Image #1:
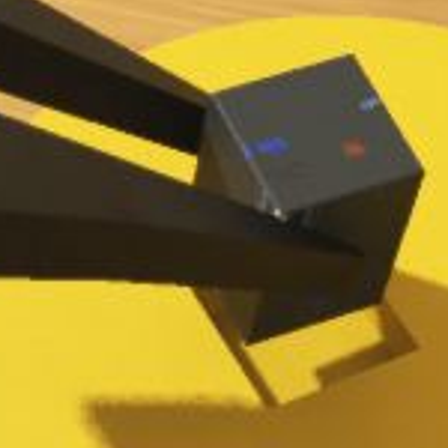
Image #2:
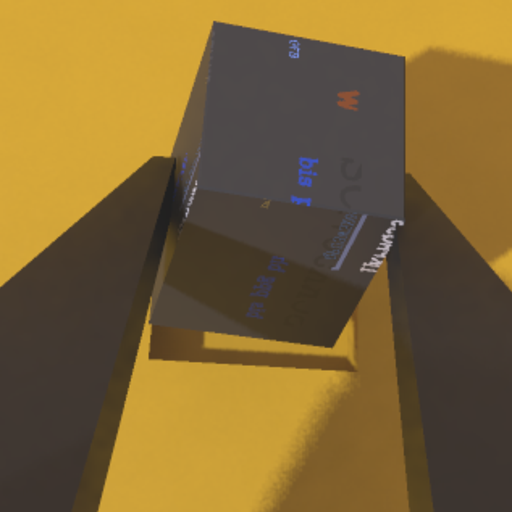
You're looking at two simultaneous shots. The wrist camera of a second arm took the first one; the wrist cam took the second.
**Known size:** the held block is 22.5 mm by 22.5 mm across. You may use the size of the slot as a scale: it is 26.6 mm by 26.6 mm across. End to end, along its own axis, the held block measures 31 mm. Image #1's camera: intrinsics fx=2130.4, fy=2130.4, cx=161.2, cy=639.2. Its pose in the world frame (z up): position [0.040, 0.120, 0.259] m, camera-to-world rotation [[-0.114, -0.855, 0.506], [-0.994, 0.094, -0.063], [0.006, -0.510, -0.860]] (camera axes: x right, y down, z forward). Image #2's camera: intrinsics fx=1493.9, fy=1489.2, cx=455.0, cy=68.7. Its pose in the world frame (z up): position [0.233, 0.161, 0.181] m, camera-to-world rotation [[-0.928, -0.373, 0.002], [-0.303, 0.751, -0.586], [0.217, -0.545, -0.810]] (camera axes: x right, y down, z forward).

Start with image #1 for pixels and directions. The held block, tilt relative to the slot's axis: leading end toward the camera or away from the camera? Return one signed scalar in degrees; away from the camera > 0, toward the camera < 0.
3
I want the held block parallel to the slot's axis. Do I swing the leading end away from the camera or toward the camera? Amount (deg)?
3° toward
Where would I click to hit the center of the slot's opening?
(303, 317)
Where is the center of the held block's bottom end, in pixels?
(281, 268)
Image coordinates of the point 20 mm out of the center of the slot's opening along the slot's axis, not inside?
(312, 230)
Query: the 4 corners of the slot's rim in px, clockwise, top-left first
(188, 286), (338, 229), (420, 348), (267, 409)
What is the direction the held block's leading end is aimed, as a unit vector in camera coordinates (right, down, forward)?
[-0.11, 0.45, 0.89]
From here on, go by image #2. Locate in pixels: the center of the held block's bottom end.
(247, 256)
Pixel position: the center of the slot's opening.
(259, 271)
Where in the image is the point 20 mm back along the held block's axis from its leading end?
(284, 171)
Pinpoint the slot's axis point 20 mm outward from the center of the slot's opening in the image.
(277, 200)
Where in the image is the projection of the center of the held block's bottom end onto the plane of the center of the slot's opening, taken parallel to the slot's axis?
(239, 292)
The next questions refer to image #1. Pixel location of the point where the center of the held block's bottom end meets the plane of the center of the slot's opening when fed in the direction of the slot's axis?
(277, 313)
